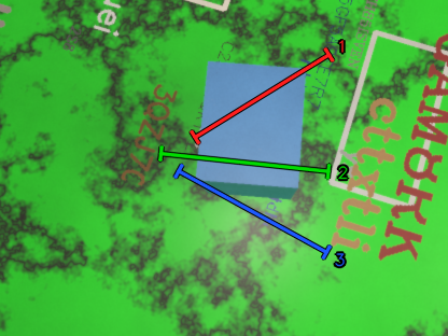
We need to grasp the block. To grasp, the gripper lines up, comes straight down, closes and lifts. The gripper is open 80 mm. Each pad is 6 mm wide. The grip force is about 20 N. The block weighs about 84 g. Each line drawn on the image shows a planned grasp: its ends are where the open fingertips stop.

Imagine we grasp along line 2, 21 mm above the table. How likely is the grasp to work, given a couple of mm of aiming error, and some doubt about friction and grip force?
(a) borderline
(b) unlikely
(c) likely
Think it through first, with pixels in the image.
Open fingertips: (160, 153) and (328, 171)
Way in: clear.
The fingers overlap it by 20 mm from their tips.
Width at the pads: 42 mm
Once gripped, the pads press on it head-on.
Weight: about 84 g
Center of mass: (252, 136), 13 mm horizontally from the middle of where it's gripped
The pads can hold that.
Answer: c
